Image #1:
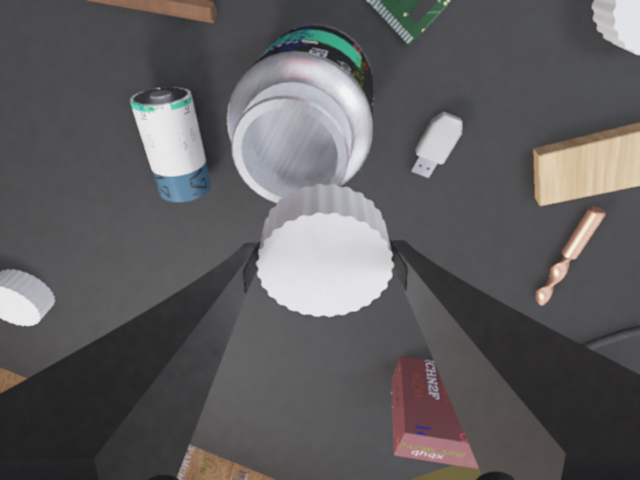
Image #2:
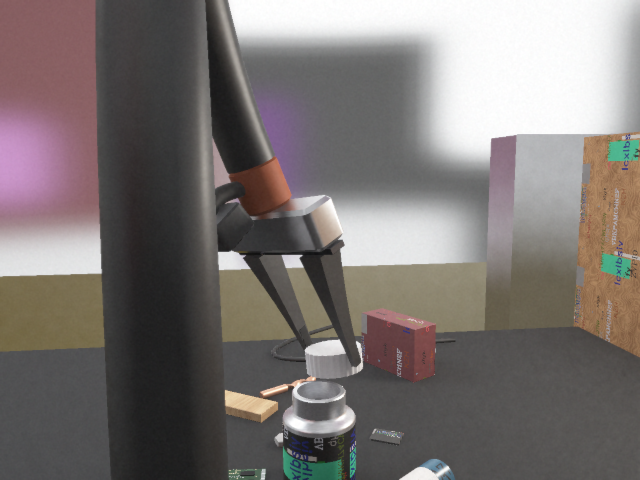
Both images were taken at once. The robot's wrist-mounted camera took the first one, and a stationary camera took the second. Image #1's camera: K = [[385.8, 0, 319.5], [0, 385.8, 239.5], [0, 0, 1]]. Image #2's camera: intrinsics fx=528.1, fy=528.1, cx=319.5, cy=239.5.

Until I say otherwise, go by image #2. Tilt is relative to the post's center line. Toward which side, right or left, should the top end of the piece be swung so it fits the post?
right
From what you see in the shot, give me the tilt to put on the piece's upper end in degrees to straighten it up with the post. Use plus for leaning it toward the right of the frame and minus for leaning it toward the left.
6°
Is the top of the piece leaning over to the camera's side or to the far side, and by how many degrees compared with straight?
To the far side, 4 degrees.
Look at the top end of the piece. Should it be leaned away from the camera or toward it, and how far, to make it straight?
Toward the camera, 4 degrees
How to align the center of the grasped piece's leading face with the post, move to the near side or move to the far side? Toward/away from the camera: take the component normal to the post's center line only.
near side
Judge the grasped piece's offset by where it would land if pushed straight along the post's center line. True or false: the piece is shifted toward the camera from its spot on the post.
False
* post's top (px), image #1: (289, 157)
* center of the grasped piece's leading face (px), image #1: (324, 238)
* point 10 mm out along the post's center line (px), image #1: (284, 168)
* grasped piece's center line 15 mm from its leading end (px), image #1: (324, 260)
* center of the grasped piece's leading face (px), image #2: (335, 369)
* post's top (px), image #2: (318, 390)
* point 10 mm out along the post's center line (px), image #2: (318, 379)
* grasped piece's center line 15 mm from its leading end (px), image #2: (333, 353)
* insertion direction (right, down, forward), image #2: [0.01, 0.99, 0.13]
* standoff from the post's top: 6.0 mm
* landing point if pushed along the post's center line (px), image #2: (335, 375)
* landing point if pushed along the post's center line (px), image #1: (325, 229)
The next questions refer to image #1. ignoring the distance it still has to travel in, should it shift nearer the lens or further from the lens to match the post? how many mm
nearer the lens, 30.5 mm
